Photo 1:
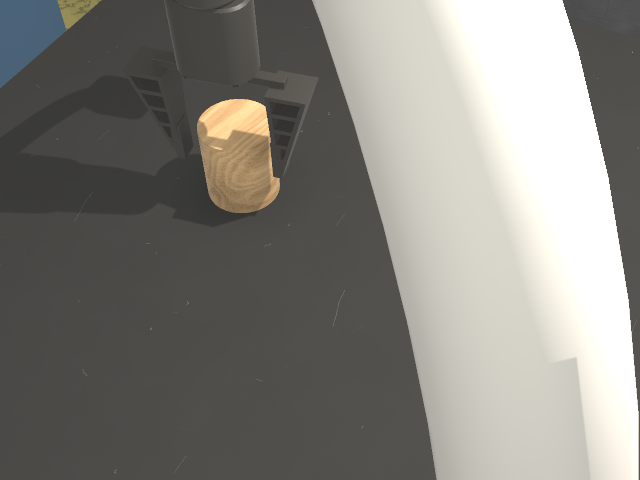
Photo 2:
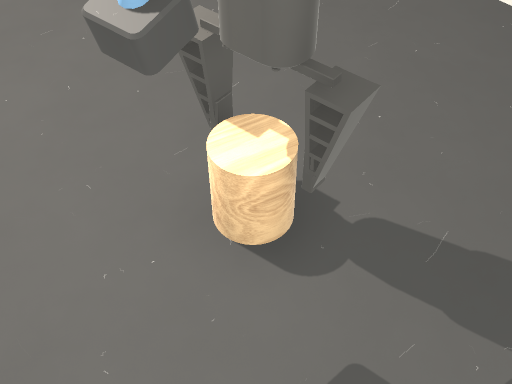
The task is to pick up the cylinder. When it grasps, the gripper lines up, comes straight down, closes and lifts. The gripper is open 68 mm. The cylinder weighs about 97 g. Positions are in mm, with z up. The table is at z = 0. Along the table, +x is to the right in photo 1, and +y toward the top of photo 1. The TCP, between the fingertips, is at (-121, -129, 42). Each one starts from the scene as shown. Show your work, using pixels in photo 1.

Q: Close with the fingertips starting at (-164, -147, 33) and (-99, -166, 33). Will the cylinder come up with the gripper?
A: Open fingertips: (173, 187) and (261, 205)
Their height above the table: 33 mm
Way in: clear.
Between the pads: nothing. They close 9 mm to the side of it.
Answer: No.

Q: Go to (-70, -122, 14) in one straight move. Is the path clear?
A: Path of the gripper's tip: (232, 161) to (303, 179)
Height above the table: 42 mm to 14 mm
After 7 mm, a finger hits the cylinder at (197, 121).
Answer: No

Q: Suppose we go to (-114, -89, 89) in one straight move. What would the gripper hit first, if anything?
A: Path of the gripper's tip: (232, 161) to (239, 75)
Height above the table: 42 mm to 89 mm
Nothing is in the way.
Answer: Nothing

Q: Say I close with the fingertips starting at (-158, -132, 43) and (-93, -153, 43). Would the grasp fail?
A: Open fingertips: (182, 164) and (269, 182)
Their height above the table: 43 mm
Way in: clear.
The fingers overlap it by 22 mm from their tips.
They meet a corner or a slope.
That's too steep for friction to hold.
Answer: Yes.

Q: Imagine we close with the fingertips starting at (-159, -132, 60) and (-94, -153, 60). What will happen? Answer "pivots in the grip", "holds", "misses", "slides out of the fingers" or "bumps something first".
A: Open fingertips: (177, 146) and (266, 165)
Their height above the table: 60 mm
Way in: clear.
The fingers overlap it by 5 mm from their tips.
They meet a corner or a slope.
That's too steep for friction to hold.
Answer: slides out of the fingers

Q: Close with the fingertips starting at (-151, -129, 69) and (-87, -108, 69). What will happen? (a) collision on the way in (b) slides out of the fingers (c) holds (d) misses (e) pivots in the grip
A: Open fingertips: (185, 133) and (277, 112)
Their height above the table: 69 mm
Way in: clear.
Between the pads: nothing. They close 4 mm short of it.
Answer: d
